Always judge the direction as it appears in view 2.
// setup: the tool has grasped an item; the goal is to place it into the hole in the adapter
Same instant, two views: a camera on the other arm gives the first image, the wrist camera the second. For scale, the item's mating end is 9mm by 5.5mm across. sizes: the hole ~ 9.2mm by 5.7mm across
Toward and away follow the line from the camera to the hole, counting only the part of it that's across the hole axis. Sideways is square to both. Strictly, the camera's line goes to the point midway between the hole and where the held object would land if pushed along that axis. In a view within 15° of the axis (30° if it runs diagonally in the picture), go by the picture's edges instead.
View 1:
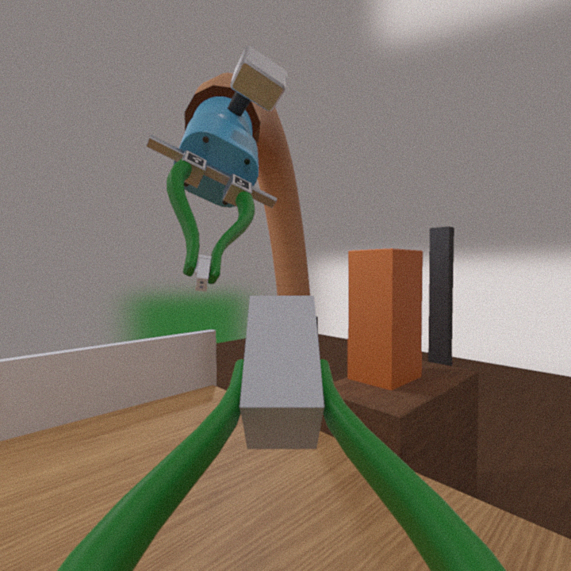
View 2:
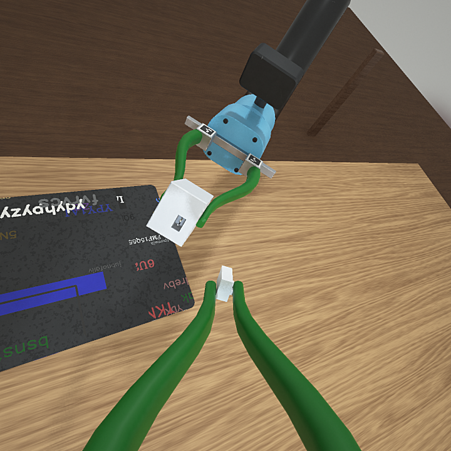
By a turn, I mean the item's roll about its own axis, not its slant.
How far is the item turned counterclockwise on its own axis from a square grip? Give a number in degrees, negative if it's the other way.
-17.7
